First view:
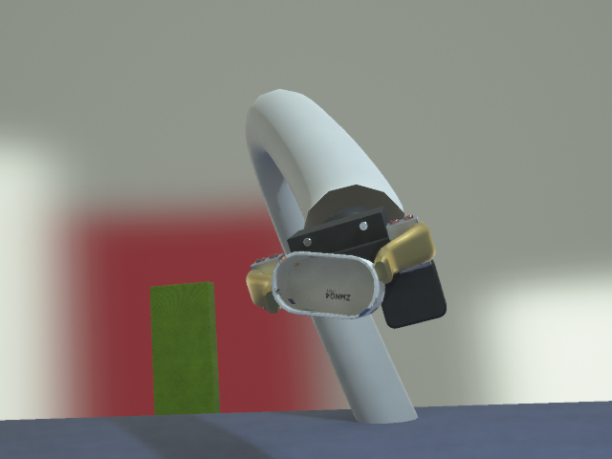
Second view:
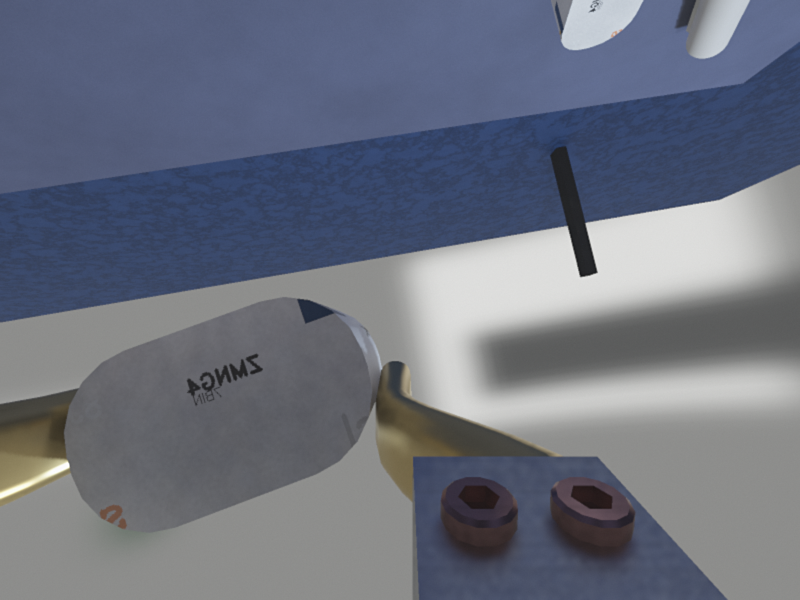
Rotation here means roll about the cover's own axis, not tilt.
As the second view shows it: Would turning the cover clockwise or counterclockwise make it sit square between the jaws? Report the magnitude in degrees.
clockwise, 20°

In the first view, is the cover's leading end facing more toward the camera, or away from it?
toward

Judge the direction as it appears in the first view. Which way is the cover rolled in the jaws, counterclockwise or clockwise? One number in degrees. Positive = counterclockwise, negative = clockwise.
-20

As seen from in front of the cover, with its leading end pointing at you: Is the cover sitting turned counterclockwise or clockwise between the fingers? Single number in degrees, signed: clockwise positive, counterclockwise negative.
20

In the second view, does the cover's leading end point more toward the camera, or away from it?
away
